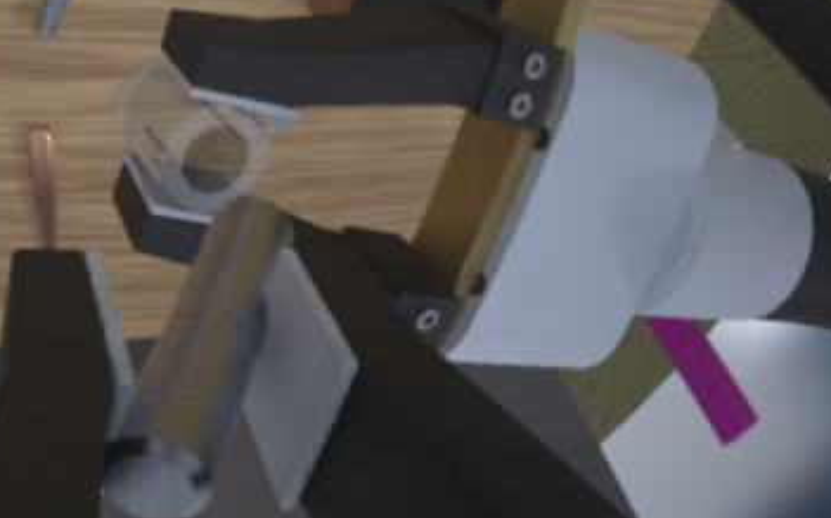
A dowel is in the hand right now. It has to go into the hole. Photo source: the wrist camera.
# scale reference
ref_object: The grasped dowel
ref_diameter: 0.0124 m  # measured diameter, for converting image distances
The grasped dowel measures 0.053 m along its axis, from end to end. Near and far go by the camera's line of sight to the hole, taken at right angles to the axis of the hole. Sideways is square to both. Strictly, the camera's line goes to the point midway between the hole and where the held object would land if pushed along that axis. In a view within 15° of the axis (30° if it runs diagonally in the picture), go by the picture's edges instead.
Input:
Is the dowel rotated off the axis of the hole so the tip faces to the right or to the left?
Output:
Right

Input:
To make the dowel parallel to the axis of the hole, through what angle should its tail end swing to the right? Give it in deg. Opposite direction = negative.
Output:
26.9

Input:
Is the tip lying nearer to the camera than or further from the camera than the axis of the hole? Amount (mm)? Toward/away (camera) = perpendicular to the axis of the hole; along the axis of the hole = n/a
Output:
Nearer, 5 mm

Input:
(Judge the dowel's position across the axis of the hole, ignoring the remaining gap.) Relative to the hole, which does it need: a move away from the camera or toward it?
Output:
away

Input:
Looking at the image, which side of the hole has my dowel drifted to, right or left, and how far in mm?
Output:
Left, 3 mm
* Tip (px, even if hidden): (253, 228)
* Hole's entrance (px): (215, 160)
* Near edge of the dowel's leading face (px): (237, 203)
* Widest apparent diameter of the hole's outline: 73 px
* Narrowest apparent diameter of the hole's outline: 60 px
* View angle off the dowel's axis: 32.0°
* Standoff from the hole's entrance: 28 mm
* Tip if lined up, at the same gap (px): (282, 233)
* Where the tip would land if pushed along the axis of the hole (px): (189, 154)
